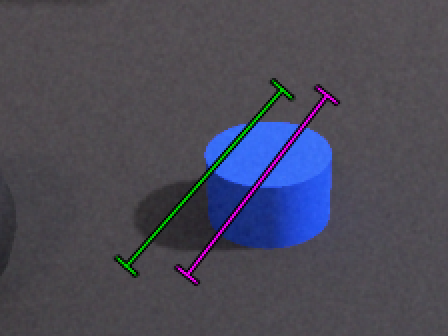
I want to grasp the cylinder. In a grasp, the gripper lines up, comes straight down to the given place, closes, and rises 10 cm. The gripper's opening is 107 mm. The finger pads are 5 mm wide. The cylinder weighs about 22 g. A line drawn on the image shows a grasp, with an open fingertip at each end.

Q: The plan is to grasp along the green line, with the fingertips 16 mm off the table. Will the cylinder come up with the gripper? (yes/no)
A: no
